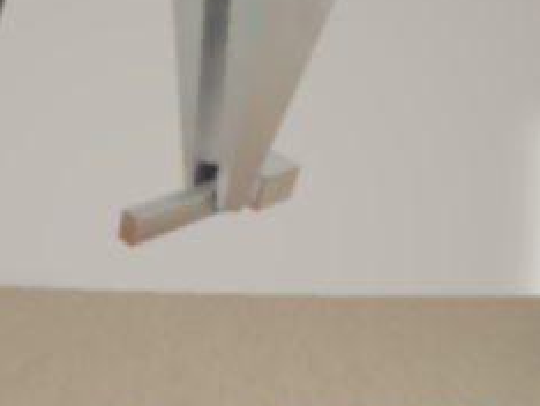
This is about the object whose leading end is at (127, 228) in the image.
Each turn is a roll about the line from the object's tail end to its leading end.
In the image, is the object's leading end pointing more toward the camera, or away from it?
toward
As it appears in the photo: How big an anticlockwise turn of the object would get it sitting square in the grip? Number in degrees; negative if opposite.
16
